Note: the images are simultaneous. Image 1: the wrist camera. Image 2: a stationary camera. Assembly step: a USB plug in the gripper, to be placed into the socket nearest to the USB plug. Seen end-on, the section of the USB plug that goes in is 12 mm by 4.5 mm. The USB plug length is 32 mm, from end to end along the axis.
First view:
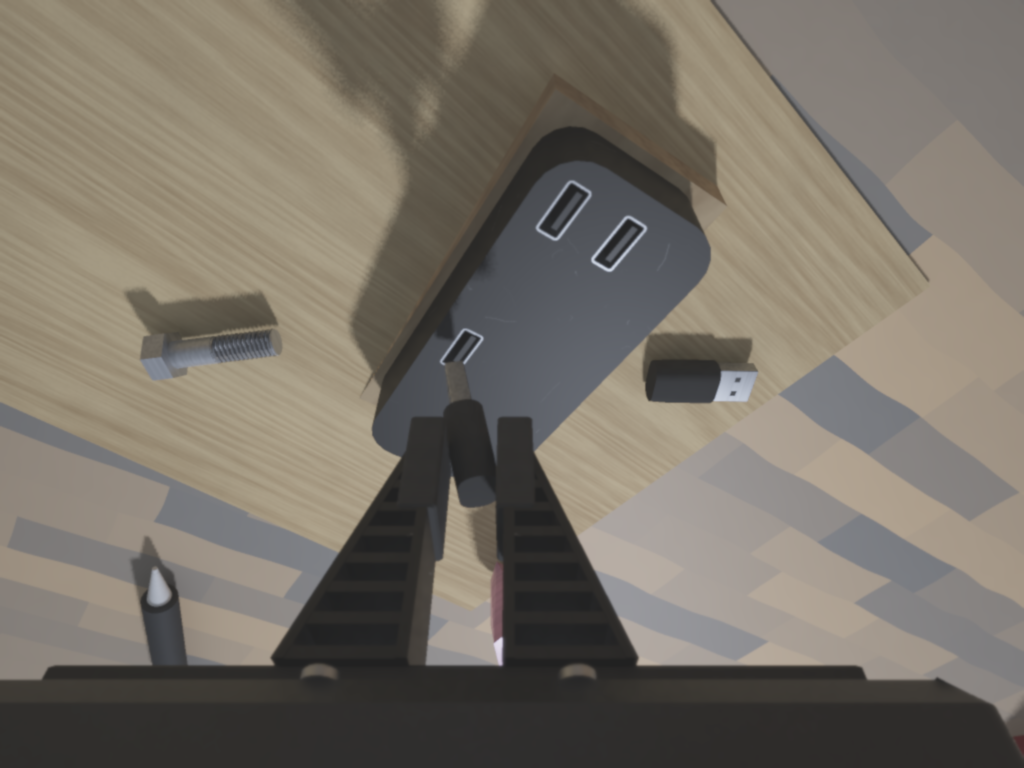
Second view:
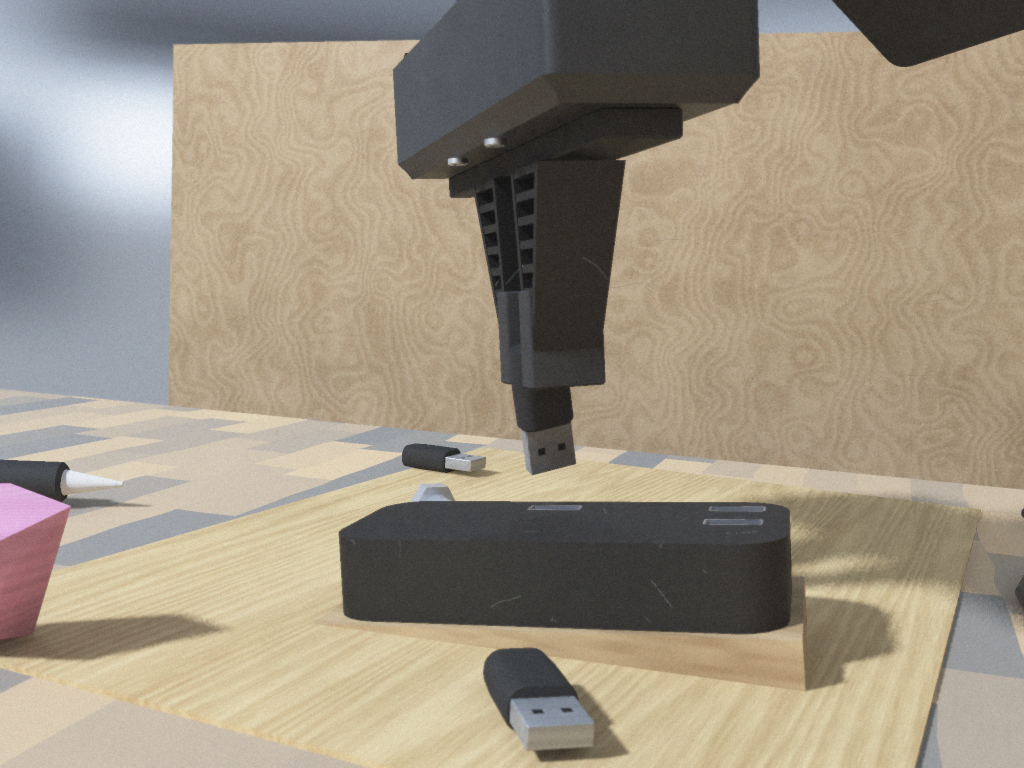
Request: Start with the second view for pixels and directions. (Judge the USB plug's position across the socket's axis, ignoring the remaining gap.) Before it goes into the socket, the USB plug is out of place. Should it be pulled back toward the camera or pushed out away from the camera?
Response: Pulled back
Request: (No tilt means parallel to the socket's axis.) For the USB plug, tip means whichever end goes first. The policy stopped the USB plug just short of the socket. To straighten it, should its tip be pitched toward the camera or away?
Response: Its tip should be pitched toward the camera.
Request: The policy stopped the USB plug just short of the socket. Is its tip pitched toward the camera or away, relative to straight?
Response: Its tip is pitched away from the camera.
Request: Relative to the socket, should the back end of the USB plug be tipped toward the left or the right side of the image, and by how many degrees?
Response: Toward the right side, 4 degrees
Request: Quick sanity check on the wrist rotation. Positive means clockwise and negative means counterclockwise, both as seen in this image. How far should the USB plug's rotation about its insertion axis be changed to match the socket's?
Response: 32°
